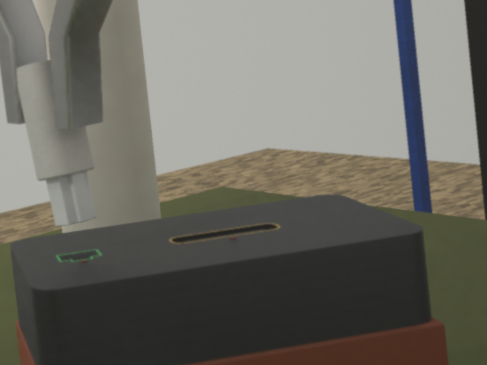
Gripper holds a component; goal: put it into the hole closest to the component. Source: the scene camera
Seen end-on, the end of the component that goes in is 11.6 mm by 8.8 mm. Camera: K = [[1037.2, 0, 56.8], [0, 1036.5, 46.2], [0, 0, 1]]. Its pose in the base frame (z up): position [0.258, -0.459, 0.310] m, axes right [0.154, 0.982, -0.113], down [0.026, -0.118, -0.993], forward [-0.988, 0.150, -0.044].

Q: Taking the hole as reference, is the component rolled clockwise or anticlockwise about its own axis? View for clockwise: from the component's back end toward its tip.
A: anticlockwise

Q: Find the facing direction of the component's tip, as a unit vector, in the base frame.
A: [0.15, 0.07, -0.99]

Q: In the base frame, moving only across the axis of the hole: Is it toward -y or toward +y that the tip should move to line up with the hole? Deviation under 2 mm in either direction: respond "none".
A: none

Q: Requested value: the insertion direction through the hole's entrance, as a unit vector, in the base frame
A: [0.00, 0.00, -1.00]

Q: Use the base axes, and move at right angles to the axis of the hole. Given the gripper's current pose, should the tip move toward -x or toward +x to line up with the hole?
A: +x

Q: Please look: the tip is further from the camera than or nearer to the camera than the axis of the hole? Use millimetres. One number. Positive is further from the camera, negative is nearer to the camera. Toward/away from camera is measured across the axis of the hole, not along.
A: 2.9

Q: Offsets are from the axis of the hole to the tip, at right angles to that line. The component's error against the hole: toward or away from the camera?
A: Away

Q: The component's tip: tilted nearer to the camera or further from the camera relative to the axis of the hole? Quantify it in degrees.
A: nearer, 8°

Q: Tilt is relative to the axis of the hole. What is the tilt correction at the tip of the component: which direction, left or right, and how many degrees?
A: Left, 5°

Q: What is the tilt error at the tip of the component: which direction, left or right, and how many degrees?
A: Right, 5°

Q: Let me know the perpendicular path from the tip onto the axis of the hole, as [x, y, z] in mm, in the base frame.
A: [2.8, -0.8, 0.0]

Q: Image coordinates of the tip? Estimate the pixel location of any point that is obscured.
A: x=76, y=222

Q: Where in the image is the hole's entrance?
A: x=78, y=255

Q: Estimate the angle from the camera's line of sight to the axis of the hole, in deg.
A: 76°

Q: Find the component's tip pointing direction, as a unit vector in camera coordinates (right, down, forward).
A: [0.21, 0.97, -0.10]

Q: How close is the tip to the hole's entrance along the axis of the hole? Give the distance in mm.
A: 9.9 mm

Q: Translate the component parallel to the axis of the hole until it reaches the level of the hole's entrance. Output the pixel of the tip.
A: x=79, y=253

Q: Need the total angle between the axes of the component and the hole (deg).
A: 10°

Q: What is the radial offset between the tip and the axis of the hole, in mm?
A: 2.9 mm
